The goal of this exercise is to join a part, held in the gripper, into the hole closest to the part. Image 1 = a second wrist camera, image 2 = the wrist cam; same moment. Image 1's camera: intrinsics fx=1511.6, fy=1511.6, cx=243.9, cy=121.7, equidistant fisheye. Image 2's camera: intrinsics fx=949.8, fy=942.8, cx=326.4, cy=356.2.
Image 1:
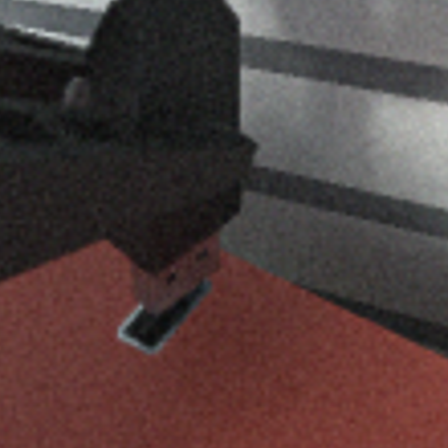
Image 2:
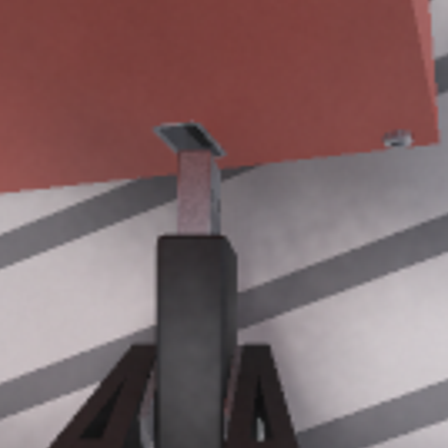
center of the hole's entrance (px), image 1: [165, 308]
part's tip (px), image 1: [177, 283]
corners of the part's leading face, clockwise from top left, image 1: [132, 299], [197, 250], [220, 268], [155, 318]
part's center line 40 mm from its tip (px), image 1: [165, 67]
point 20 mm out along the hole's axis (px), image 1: [145, 212]
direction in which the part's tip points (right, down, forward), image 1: [0.00, 0.70, 0.72]
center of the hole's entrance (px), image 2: [190, 142]
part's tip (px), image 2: [200, 161]
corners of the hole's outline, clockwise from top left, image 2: [156, 128], [194, 123], [222, 154], [187, 158]
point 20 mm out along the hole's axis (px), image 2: [196, 282]
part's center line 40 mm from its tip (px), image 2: [197, 443]
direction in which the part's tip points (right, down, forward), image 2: [0.00, -1.00, 0.06]
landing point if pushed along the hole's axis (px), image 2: [199, 149]
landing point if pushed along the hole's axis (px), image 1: [178, 291]
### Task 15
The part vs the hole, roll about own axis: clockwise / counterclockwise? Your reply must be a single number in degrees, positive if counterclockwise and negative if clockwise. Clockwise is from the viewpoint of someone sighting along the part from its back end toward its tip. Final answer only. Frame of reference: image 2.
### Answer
-10
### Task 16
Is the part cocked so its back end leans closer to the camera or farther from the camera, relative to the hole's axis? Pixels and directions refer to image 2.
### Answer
farther
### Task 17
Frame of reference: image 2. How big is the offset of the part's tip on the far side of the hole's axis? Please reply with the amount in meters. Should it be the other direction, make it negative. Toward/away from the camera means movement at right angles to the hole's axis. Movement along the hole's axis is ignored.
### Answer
0.0030
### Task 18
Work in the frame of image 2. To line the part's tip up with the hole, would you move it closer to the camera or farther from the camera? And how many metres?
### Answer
closer, 0.0030 m
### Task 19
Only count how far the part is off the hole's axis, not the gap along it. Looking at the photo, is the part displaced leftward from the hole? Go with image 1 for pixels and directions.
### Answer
No
